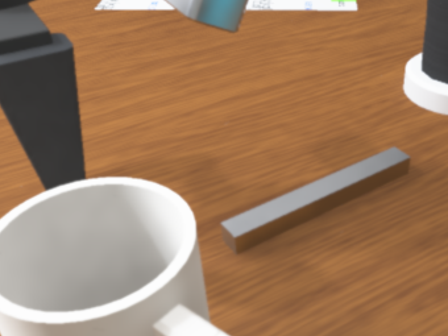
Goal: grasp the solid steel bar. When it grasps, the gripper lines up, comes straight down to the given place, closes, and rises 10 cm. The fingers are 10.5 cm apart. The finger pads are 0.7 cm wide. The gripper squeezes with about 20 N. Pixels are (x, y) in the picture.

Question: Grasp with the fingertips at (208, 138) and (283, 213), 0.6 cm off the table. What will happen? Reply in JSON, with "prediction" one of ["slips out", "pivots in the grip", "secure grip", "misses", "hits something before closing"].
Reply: {"prediction": "hits something before closing"}
